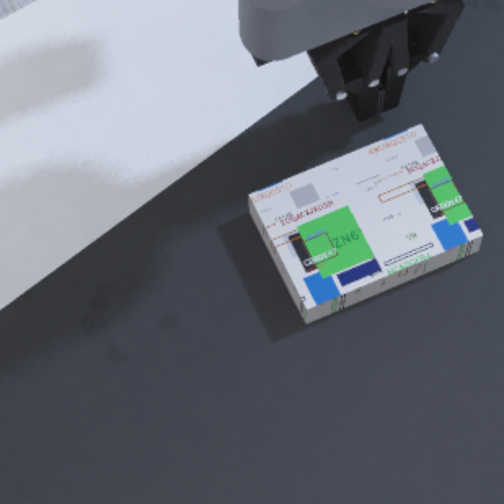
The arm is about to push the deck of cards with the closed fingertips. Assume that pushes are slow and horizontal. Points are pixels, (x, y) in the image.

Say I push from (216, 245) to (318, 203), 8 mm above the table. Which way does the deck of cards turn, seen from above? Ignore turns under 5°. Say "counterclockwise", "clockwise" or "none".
clockwise

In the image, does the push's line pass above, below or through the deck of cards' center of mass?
Above it

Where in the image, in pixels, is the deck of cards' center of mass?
(364, 222)

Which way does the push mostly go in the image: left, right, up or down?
right
